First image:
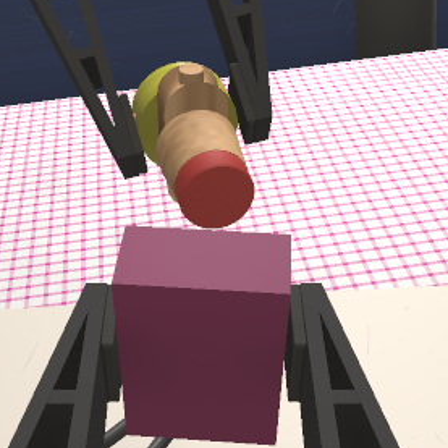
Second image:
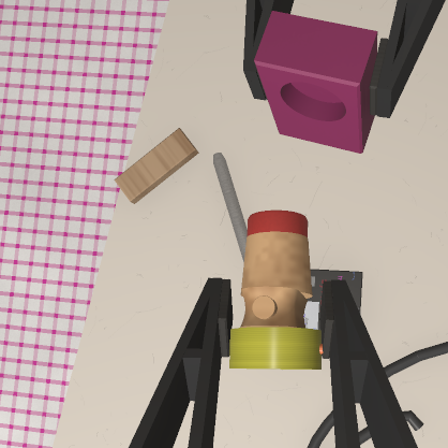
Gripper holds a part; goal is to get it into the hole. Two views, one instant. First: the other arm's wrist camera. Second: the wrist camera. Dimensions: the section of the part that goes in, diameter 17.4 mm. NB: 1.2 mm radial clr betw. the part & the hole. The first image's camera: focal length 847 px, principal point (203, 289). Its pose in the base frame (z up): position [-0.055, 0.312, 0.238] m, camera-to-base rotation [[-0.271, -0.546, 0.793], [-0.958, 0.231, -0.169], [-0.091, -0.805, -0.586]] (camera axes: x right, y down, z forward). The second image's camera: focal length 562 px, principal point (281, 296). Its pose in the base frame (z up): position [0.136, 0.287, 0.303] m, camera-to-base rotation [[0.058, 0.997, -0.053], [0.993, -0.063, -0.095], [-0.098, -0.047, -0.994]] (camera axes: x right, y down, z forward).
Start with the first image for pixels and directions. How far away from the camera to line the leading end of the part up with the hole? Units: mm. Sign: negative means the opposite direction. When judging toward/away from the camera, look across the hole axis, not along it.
-5
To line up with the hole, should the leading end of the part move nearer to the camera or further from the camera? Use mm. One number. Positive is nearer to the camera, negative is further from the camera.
+5
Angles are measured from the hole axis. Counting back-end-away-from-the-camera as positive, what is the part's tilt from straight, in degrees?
4.9 degrees
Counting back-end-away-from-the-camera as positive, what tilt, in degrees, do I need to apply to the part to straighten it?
-4.9 degrees
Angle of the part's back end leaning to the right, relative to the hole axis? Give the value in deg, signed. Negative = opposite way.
-17.0
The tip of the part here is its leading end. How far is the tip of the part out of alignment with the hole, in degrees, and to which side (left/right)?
17.0 degrees, right
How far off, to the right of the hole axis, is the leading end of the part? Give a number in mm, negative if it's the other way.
+1
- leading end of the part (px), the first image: (218, 198)
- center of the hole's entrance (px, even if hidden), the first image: (204, 284)
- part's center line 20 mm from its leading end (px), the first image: (198, 152)
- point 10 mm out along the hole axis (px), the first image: (208, 250)
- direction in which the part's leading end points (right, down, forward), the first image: [0.22, 0.63, -0.75]
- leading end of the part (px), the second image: (277, 218)
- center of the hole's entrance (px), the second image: (313, 102)
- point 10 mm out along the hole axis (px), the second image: (302, 134)
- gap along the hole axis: 34 mm
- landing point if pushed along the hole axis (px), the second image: (314, 112)
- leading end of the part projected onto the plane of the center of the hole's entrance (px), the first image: (205, 305)
